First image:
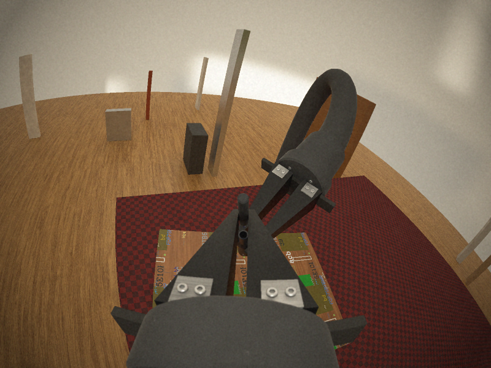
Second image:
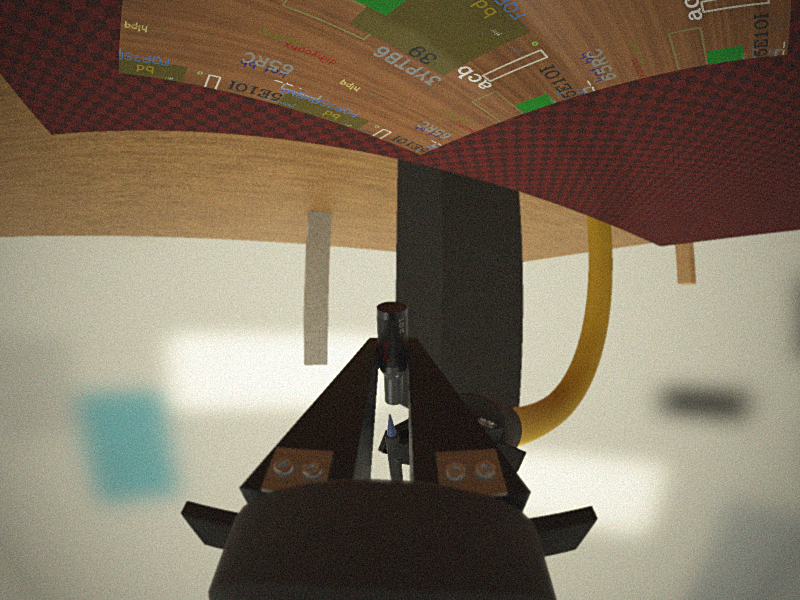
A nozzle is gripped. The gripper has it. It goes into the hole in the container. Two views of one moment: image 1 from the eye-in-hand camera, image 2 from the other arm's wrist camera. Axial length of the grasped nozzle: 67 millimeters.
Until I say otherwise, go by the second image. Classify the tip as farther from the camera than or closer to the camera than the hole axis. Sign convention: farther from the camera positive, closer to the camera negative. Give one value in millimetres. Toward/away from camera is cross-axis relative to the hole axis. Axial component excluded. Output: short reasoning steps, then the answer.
The second image: tip at (389,414), hole at (393,399)
The first image: tip at (244,227), hole at (243,234)
Let g be the gap along the axis, d the offset away from the second image's camera, and s the offset to the right in the second image
s ≈ -2.6 mm
In the second image it looks 8.8 mm out along the axis: 0.79 g - 0.61 d = 8.8
In the first image it looks 1.3 mm across the axis (right is positive): -0.73 d + 0.69 s = 1.3
Solving: g = 7.9 mm, d = -4.2 mm
=> -4.2
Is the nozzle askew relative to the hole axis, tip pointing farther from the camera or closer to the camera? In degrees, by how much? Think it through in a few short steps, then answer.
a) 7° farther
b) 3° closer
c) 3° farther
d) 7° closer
Tip at (389,414)
50 mm back along its center line: (395,466)
If it were straight, that would be at (391,469)
The difference has a component of 2.7 px farther from the camera
At about 1.08 px/mm, that's 2.7 / 1.08 = 2.5 mm
Its back end leans asin(2.5 / 50) = 3° that way, so its tip points closer to the camera
=> b
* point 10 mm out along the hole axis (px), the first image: (243,231)
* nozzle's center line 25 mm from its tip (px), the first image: (243,218)
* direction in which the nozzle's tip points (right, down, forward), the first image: [0.01, 0.52, 0.86]
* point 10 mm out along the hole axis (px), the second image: (394,412)
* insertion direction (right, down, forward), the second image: [-0.01, -0.93, -0.36]
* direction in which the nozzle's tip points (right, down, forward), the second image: [-0.06, -0.91, -0.41]
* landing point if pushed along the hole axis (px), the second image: (389,404)
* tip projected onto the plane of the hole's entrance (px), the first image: (244,230)
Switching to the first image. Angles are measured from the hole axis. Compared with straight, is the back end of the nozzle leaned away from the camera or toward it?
Toward the camera
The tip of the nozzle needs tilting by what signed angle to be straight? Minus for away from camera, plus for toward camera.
+4°
